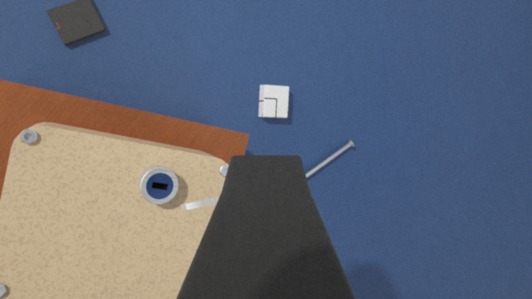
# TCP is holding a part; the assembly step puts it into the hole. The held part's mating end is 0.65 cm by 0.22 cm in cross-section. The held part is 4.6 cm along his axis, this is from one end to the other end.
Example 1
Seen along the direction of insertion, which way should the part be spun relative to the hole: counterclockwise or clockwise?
It should be spun clockwise.

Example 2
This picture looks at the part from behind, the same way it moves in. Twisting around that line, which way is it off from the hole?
Counterclockwise.

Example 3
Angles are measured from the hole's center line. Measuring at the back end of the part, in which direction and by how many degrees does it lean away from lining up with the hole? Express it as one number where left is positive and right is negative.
-29°

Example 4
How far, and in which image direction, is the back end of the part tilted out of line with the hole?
29° to the right

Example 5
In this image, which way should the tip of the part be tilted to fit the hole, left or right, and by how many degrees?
Right, 29 degrees

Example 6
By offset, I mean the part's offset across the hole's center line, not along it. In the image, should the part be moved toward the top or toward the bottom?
Top

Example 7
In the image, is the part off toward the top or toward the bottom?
Bottom

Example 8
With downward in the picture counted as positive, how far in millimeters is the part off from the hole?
+2 mm

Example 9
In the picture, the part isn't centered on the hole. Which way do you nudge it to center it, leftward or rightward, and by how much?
Leftward, 3 mm

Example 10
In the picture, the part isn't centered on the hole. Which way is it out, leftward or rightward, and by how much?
Rightward, 3 mm

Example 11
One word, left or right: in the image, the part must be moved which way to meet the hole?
left

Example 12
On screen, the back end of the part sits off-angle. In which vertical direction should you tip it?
Down
